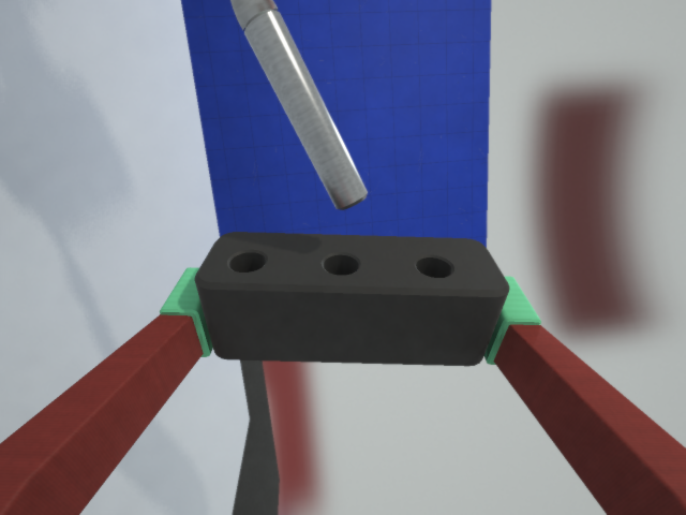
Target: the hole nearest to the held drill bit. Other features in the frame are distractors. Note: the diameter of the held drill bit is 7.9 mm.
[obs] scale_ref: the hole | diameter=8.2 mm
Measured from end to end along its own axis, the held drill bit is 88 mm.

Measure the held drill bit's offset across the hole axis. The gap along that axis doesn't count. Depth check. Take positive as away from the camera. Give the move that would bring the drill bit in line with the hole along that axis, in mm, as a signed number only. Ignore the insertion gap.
-5.3

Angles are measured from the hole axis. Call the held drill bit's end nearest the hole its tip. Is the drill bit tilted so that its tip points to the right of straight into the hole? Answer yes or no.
yes

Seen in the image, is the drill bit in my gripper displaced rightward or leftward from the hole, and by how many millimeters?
Rightward, 2.3 mm

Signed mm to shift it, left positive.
2.3 mm

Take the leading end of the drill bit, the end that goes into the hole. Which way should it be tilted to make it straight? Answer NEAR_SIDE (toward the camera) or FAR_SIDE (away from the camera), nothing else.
FAR_SIDE

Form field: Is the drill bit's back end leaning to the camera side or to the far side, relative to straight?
The back end leans 16° to the far side.

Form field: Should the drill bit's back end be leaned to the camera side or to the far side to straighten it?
The back end should be leaned 16° to the camera side.
